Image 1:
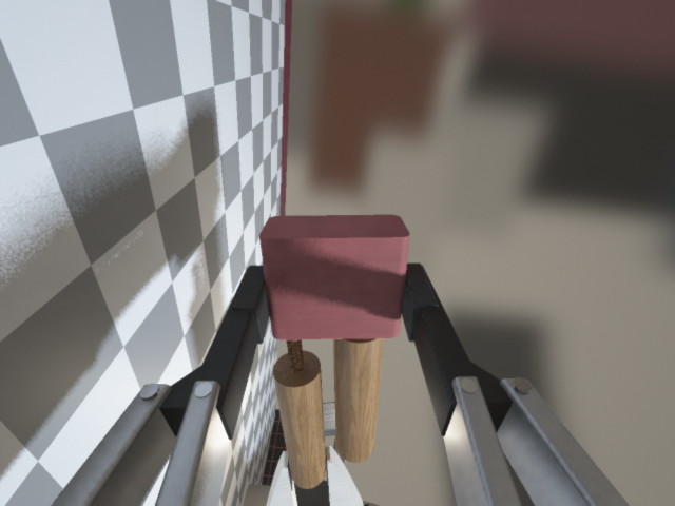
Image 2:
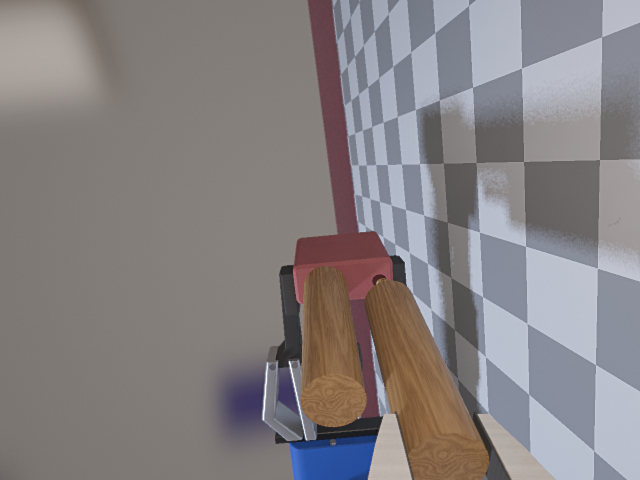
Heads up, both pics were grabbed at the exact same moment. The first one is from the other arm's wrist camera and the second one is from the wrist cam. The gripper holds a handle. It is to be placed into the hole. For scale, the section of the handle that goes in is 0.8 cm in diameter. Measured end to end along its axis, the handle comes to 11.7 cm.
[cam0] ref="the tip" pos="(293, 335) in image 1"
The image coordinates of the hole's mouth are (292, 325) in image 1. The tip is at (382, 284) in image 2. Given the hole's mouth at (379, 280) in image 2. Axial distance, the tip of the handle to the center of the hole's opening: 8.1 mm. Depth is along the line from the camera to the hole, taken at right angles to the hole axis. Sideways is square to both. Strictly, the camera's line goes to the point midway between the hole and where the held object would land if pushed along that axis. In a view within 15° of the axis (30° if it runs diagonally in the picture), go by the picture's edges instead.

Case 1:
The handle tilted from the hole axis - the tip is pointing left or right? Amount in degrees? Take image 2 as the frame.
Right, 1 deg
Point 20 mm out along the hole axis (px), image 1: (295, 355)
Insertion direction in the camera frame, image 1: [-0.01, -0.90, -0.44]
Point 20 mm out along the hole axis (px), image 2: (385, 296)
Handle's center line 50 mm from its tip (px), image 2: (399, 332)
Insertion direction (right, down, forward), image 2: [-0.02, -0.33, 0.94]
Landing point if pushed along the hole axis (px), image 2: (380, 278)
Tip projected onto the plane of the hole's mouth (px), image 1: (292, 323)
